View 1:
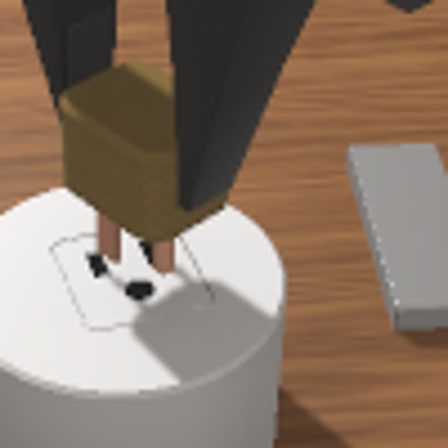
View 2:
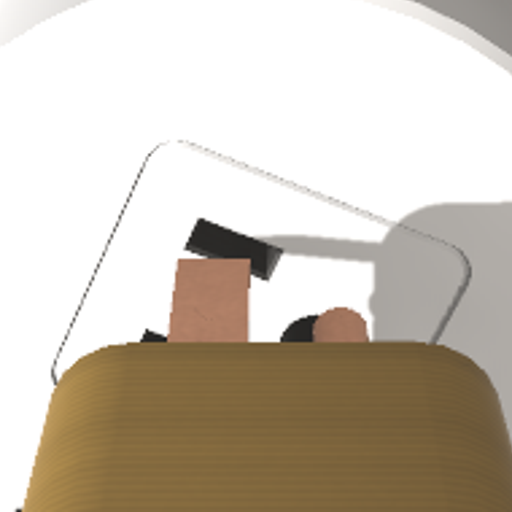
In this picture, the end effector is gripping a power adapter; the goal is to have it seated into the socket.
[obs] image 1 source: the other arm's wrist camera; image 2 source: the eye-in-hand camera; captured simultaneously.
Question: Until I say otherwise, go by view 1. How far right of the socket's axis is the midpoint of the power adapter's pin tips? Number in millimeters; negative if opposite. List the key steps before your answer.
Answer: Leading end at x=145, y=256, socket at x=131, y=272
Gap along the axis ≈ 4.2 mm
Pushed straight in, it lands at x=145, y=270
Its miss has a component of 13.7 px right
Scale that way ≈ 4.51 px/mm
Offset = 13.7 / 4.51 = 3.0 mm
Final answer: +3.0
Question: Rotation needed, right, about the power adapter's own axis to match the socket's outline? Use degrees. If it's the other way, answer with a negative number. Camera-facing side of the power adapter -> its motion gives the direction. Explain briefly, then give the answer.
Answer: Across its leading end, its midline runs from x=121, y=270 to x=169, y=242
Matched to the socket, that would run from x=114, y=262 to x=175, y=249
So it's rolled about 24° right
Final answer: -24
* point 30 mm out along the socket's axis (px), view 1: x=130, y=164
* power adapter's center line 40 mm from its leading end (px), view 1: x=145, y=105
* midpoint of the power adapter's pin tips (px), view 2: x=273, y=327
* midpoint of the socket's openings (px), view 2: x=258, y=324
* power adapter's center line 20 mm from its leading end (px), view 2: x=274, y=504
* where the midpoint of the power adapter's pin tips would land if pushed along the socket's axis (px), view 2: x=273, y=298
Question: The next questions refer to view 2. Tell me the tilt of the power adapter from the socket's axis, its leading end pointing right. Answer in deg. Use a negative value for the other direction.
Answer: 0
